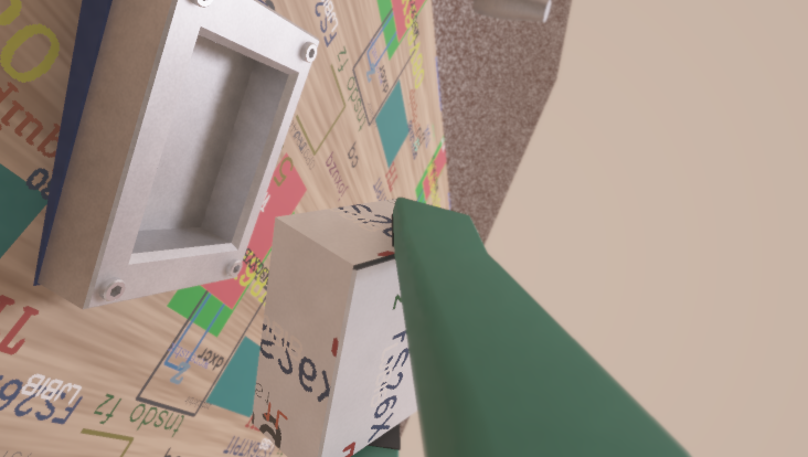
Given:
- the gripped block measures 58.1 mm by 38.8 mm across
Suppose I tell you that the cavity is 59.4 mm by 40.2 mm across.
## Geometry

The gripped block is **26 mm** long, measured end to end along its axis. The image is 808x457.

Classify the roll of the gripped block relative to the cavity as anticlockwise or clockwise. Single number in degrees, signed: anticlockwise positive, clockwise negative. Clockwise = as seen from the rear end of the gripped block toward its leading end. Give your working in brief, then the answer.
Across its leading end, its midline runs from (309, 389) to (340, 208)
Matched to the cavity, that would run from (290, 397) to (359, 208)
So it's rolled about 14° anticlockwise
Final answer: 14
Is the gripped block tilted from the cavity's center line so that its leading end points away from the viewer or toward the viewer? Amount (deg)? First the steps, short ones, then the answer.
If it were straight, the gripped block would be seen about 69° from end-on
It's seen about 53° from end-on
Its rear end leans 69 - 53 = 16° toward the viewer, so its leading end points away from the viewer
Final answer: 16° away
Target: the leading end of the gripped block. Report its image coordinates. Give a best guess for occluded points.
(323, 306)
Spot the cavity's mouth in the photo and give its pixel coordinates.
(222, 158)
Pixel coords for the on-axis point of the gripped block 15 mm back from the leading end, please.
(362, 333)
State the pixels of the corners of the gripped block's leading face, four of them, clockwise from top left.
(275, 218), (391, 200), (356, 366), (252, 418)
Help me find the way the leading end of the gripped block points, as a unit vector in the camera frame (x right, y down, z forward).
[-0.78, -0.42, 0.47]
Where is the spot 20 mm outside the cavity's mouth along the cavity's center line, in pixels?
(278, 186)
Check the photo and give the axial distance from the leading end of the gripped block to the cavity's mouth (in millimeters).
48.9
